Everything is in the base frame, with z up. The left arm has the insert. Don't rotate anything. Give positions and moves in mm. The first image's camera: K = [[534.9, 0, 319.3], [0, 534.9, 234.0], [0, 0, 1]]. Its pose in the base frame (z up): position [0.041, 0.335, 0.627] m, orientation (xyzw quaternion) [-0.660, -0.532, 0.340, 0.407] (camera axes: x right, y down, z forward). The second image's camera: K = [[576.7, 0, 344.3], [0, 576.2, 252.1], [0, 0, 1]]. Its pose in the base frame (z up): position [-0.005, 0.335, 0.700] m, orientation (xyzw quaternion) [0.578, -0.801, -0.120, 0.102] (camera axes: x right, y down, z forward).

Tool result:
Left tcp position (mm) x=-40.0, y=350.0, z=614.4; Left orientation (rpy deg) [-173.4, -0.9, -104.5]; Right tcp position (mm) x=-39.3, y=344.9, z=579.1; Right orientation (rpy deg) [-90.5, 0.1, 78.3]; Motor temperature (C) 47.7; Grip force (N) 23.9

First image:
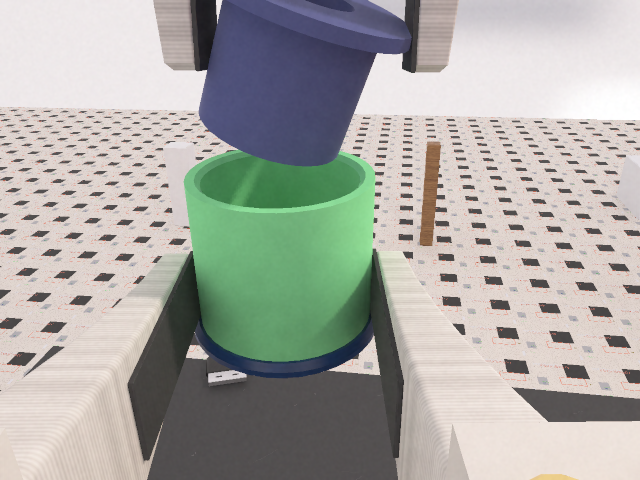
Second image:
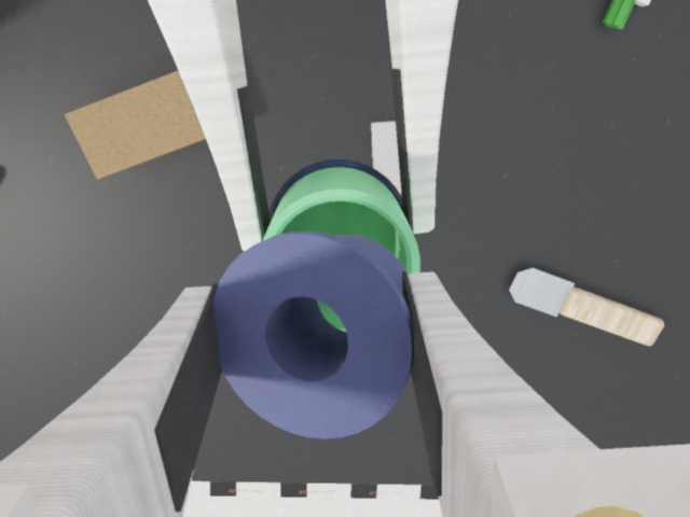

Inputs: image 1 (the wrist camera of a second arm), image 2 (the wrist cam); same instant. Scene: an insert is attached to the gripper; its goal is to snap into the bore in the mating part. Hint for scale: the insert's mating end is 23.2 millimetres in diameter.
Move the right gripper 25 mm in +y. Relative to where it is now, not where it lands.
x=0.0, y=25.0, z=0.0

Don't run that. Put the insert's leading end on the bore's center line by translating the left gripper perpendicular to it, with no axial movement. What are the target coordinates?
x=-36.1, y=350.7, z=614.3
